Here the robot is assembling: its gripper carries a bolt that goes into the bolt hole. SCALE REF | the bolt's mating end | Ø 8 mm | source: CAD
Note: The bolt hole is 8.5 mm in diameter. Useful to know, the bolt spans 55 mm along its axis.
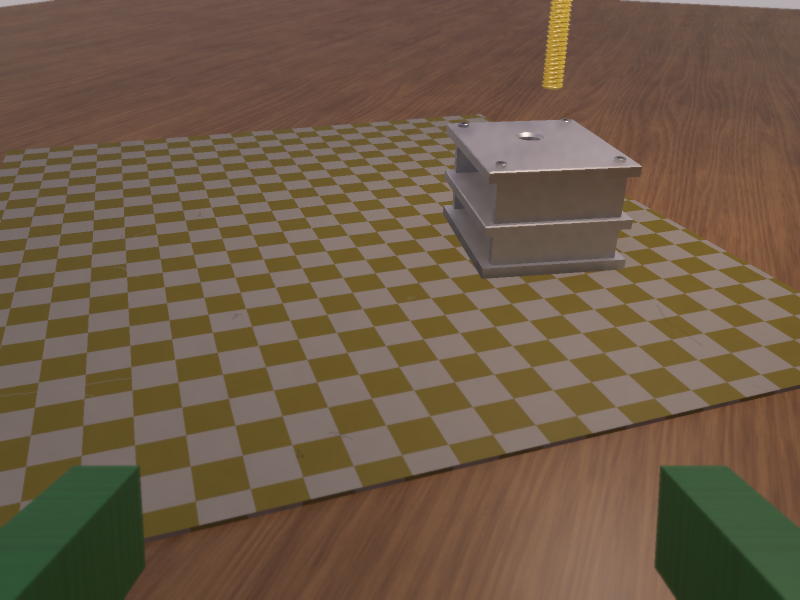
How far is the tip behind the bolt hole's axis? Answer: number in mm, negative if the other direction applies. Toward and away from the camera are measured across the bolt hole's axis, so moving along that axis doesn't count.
14
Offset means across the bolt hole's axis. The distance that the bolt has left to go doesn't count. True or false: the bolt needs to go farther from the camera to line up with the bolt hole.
False
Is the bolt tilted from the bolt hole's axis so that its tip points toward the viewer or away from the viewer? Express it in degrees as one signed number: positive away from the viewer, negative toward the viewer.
0.0
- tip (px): (552, 87)
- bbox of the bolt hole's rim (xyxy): [518, 133, 540, 139]
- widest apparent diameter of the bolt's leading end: 20 px
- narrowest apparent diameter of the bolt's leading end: 4 px
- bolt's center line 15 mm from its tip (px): (556, 46)
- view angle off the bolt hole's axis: 74.9°
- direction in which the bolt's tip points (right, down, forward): [-0.01, 0.88, 0.47]
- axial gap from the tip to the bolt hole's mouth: 16 mm
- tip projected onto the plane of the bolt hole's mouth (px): (547, 127)
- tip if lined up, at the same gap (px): (533, 94)
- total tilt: 0.0°
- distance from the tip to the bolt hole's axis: 16 mm
